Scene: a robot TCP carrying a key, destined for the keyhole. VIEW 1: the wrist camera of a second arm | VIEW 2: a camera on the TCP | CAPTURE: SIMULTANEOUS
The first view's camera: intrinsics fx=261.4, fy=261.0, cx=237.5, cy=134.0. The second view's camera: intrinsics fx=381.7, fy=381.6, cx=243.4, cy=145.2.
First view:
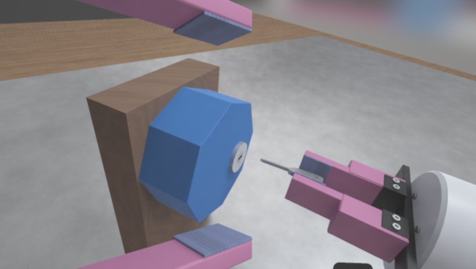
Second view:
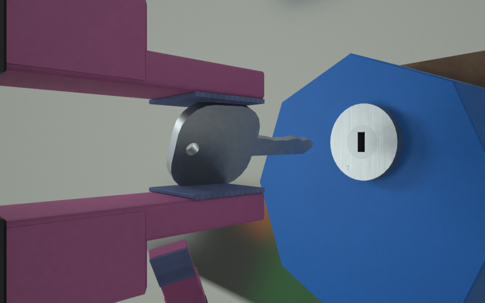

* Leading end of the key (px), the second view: [310, 143]
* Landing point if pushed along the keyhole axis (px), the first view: [240, 151]
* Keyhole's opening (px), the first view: [240, 157]
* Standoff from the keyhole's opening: 19.8 mm
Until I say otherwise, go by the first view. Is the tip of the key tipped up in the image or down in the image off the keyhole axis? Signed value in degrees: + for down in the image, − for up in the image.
1
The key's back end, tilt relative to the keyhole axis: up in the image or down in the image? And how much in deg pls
Up, 1°
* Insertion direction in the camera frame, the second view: [0.78, 0.00, 0.63]
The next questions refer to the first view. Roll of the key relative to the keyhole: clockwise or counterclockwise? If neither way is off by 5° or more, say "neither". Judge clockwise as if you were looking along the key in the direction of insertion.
Clockwise
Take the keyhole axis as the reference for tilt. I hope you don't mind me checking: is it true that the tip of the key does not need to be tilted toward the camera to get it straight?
No
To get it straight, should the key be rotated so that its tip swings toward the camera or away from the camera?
Toward the camera
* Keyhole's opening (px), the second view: [361, 142]
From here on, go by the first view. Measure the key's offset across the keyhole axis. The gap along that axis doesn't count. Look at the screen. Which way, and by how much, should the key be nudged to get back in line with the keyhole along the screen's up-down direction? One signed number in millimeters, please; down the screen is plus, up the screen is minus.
+5.3 mm
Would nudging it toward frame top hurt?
Yes
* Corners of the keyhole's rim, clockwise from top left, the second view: [357, 132], [364, 131], [364, 152], [357, 151]
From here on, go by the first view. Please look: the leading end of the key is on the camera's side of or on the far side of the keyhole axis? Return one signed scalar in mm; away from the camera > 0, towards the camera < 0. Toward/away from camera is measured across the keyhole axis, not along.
-5.3
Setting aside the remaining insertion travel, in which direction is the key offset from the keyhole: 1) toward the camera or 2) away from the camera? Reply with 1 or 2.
1
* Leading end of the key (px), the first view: [260, 159]
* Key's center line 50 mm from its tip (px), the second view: [184, 146]
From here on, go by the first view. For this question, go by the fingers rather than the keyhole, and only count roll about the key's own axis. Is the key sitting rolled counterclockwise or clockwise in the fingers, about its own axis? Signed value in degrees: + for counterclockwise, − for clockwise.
-29
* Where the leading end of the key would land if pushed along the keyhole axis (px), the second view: [344, 143]
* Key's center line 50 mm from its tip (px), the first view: [317, 180]
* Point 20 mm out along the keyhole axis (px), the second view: [326, 141]
